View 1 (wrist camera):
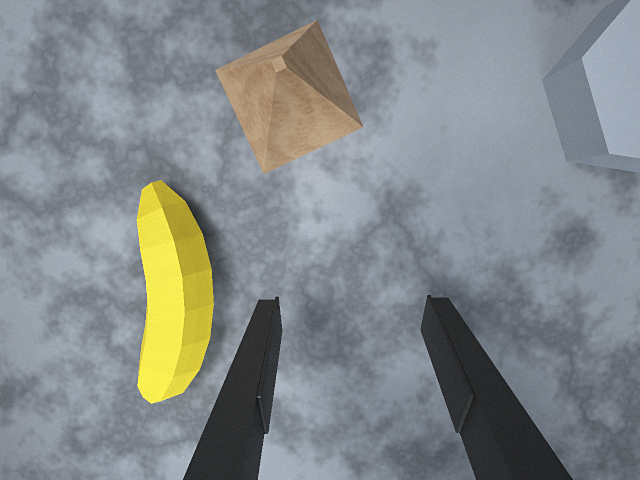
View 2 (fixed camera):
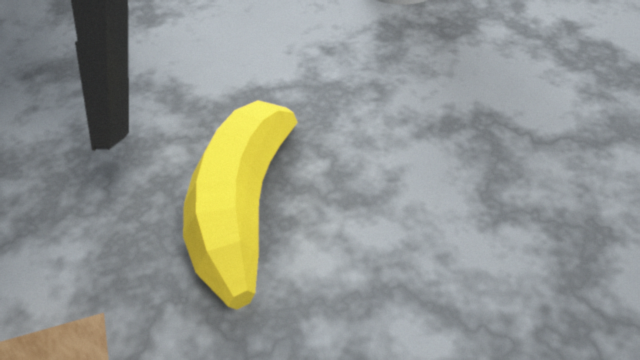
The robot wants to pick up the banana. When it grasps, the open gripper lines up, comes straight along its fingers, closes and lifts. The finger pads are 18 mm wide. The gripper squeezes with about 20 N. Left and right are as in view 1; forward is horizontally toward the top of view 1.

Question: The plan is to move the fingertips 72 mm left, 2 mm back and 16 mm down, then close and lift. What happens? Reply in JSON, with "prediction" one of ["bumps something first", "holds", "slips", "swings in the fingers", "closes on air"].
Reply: {"prediction": "holds"}

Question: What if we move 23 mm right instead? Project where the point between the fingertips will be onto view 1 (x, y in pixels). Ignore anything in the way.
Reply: (415, 313)
